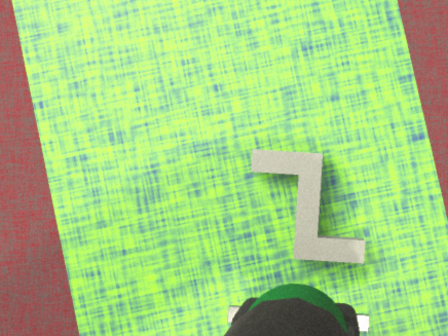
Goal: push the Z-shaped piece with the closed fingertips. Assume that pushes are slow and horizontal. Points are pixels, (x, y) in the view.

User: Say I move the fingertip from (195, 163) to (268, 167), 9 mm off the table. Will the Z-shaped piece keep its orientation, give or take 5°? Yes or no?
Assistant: No
